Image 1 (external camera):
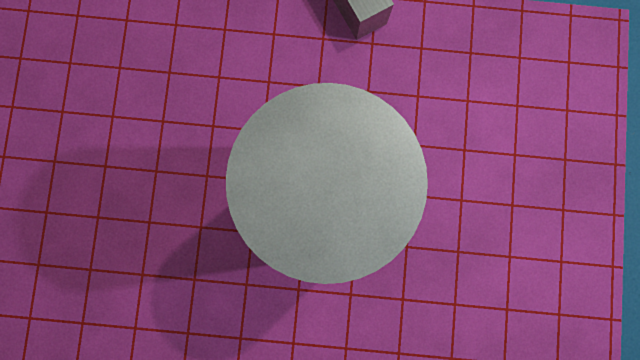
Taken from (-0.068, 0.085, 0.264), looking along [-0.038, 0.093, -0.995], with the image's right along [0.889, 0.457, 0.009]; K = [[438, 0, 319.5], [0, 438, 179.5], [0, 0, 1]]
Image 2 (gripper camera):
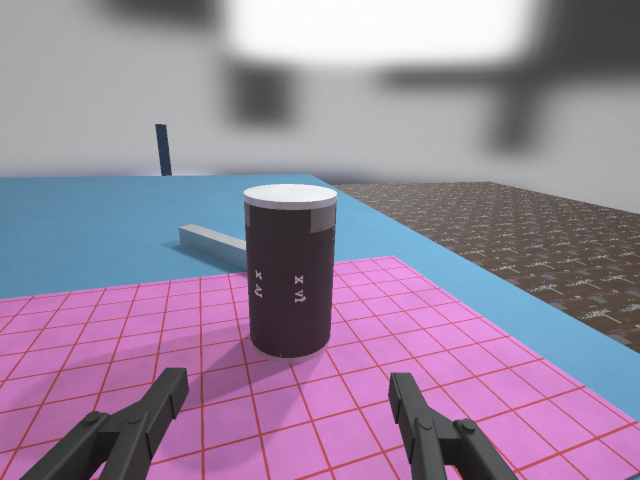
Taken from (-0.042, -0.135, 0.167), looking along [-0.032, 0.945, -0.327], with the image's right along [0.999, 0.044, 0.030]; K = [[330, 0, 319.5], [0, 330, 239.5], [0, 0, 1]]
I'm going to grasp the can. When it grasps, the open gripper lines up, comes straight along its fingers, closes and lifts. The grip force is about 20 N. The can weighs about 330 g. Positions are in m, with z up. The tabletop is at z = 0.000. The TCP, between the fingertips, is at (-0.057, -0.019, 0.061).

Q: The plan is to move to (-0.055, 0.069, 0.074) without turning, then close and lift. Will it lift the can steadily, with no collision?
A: No

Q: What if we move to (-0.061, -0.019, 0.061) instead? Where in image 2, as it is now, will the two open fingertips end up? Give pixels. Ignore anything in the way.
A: (180, 379) and (381, 383)

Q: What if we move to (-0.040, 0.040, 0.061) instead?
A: (257, 310) and (402, 314)

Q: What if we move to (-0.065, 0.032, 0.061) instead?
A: (212, 316) and (363, 319)

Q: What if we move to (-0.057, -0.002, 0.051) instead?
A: (204, 371) and (382, 375)

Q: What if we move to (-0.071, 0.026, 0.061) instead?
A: (198, 320) and (353, 324)

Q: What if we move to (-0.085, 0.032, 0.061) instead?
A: (178, 314) and (328, 317)
